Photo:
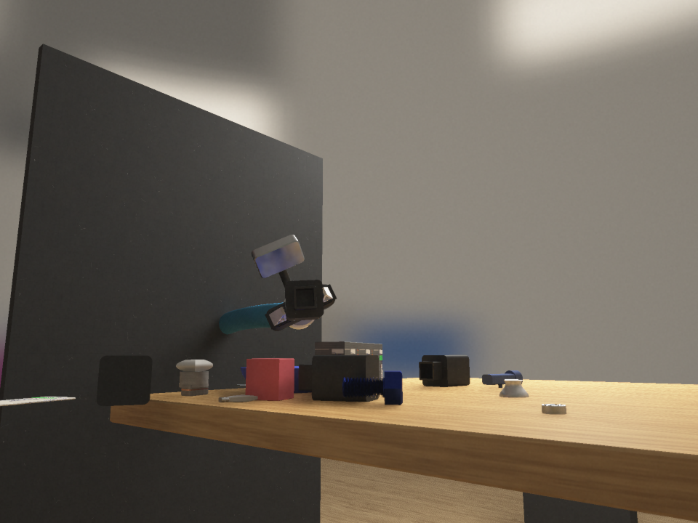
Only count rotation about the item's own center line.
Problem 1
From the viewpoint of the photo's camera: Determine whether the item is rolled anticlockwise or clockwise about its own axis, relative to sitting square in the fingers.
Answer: clockwise

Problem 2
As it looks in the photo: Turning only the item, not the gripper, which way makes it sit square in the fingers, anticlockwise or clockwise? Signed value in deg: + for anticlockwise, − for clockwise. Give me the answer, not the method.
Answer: 22

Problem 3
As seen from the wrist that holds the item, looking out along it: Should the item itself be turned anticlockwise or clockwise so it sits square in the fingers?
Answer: clockwise
